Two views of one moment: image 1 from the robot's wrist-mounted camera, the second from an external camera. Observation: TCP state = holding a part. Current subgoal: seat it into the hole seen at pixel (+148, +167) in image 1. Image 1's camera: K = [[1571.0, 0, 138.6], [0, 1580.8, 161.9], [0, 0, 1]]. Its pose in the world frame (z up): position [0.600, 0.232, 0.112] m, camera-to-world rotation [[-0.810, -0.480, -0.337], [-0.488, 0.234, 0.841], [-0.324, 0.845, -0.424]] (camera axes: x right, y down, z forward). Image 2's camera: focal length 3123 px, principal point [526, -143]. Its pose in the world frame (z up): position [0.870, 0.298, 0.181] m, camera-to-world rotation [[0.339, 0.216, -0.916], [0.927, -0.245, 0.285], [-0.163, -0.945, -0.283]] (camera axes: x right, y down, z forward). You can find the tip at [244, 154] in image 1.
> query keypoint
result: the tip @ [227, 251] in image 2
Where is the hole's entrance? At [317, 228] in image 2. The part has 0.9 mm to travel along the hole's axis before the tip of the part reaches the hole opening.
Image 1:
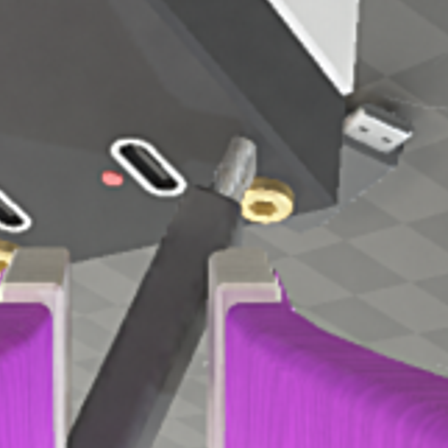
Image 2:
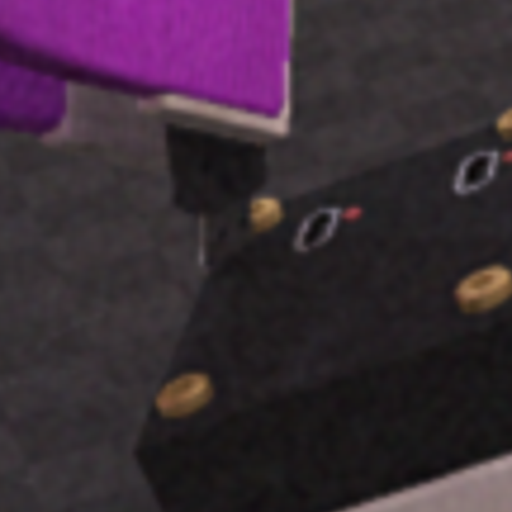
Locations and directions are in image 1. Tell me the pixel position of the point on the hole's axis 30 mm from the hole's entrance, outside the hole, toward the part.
[106, 439]
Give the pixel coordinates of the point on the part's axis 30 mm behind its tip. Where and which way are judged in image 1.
[116, 428]
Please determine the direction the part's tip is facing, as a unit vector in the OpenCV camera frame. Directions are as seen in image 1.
[0.41, -0.83, 0.37]
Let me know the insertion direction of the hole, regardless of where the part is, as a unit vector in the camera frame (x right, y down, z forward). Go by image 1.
[0.13, -0.82, 0.56]
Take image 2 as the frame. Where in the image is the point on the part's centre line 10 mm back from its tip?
[219, 171]
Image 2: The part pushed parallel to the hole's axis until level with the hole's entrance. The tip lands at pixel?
[230, 258]
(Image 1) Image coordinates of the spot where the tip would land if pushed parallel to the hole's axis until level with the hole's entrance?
[245, 147]
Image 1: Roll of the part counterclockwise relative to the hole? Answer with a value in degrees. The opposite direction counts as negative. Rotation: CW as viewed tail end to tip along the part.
-32
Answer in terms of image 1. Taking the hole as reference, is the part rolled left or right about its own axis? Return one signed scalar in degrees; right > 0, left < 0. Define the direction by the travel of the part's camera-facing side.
32
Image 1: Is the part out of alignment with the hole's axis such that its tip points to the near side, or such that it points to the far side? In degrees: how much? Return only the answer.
near side, 10°
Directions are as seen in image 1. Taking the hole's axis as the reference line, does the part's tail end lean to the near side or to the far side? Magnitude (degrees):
far side, 10°
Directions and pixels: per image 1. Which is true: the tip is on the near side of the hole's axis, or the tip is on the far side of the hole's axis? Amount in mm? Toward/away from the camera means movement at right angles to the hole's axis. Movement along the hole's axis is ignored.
near side, 5.9 mm
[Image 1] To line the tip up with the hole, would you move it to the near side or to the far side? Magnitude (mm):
far side, 5.9 mm
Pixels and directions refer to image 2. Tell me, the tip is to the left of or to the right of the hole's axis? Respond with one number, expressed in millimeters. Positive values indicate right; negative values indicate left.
-10.3
